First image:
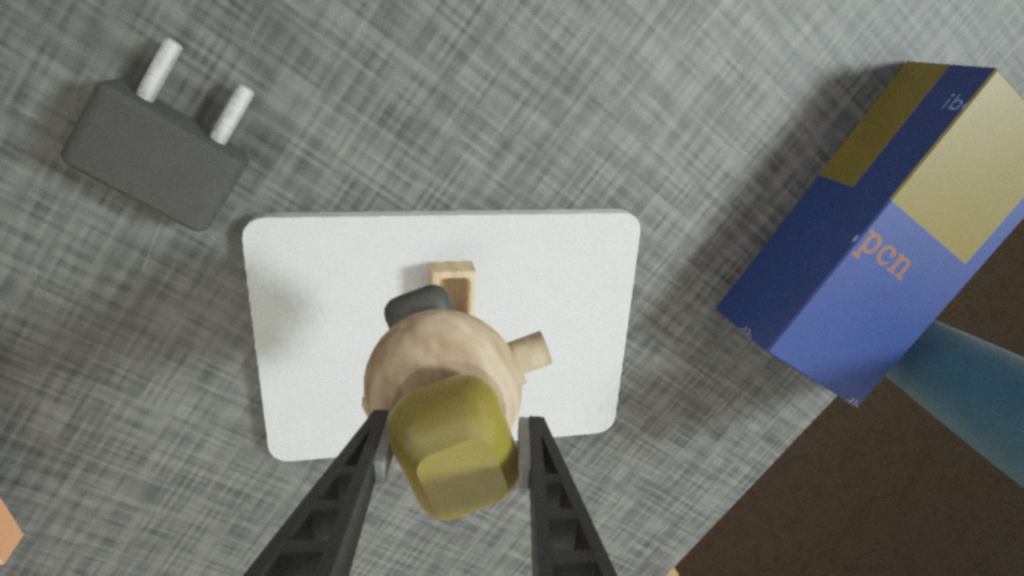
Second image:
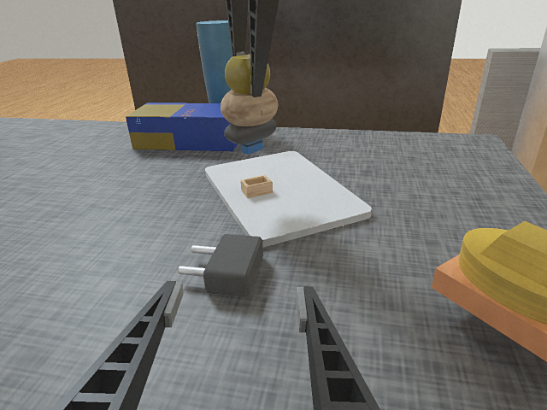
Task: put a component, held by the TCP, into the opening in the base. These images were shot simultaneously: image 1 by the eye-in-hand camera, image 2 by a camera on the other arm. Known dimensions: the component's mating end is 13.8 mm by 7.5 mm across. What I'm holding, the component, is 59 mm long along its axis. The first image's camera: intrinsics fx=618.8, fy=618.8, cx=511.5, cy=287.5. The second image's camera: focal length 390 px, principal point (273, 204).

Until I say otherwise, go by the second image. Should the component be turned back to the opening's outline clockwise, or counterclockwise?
clockwise
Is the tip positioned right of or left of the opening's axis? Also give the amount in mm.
1.5 mm left
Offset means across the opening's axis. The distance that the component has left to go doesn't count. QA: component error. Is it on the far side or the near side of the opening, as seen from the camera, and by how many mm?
Near side, 10.3 mm
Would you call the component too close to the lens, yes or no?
Yes
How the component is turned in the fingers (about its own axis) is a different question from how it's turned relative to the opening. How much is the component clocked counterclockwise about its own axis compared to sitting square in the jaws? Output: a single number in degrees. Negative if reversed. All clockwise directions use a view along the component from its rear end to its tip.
20
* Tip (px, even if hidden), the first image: (431, 328)
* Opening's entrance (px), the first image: (453, 301)
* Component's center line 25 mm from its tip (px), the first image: (442, 378)
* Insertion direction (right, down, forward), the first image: [-0.21, -0.39, 0.90]
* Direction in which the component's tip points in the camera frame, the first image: [-0.21, -0.39, 0.90]
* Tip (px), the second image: (252, 150)
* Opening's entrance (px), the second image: (256, 180)
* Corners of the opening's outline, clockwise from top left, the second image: (244, 180), (263, 176), (268, 180), (248, 185)
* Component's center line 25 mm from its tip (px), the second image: (250, 113)
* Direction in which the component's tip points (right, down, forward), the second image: [0.03, 0.87, 0.49]
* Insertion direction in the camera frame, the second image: [0.03, 0.87, 0.49]
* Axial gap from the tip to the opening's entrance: 27.1 mm
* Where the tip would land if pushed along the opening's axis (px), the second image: (254, 186)
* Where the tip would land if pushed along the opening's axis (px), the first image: (423, 288)
